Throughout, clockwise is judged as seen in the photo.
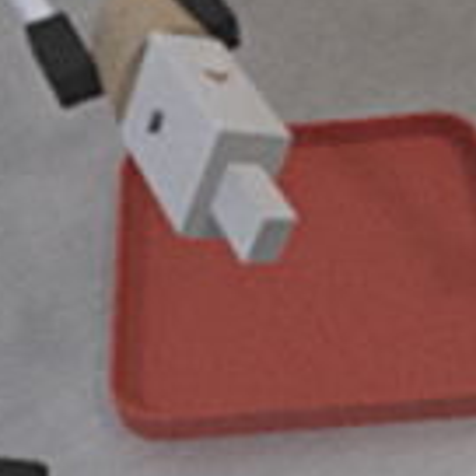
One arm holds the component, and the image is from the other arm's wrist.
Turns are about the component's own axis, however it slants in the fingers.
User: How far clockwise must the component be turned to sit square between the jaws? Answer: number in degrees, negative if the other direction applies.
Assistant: -29
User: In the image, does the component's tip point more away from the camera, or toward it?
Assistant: toward
